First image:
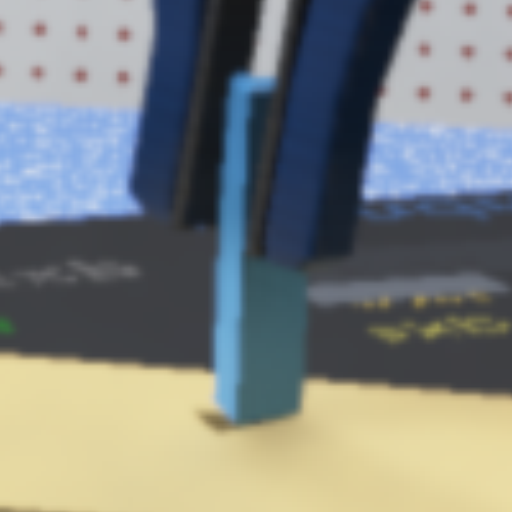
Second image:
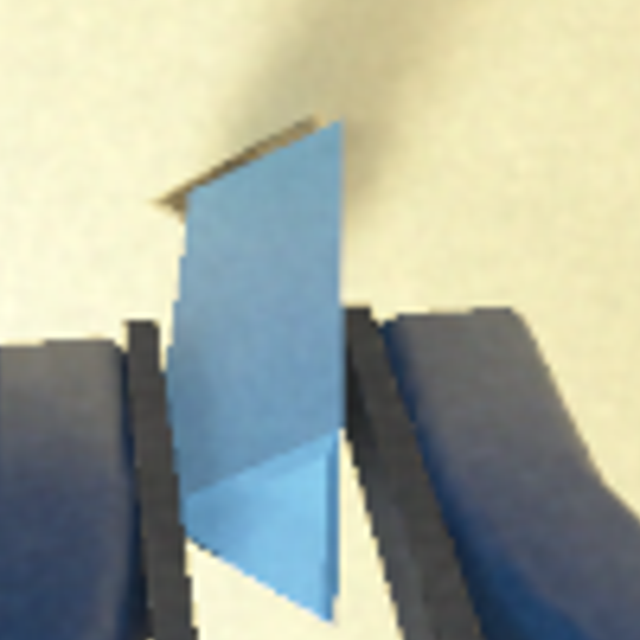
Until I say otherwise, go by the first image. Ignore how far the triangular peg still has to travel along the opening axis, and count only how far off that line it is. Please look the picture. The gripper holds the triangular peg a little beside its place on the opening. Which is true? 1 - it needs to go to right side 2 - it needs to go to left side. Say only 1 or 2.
2
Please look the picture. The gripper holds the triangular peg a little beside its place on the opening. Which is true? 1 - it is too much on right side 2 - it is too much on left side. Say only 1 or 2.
1
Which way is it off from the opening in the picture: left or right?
Right
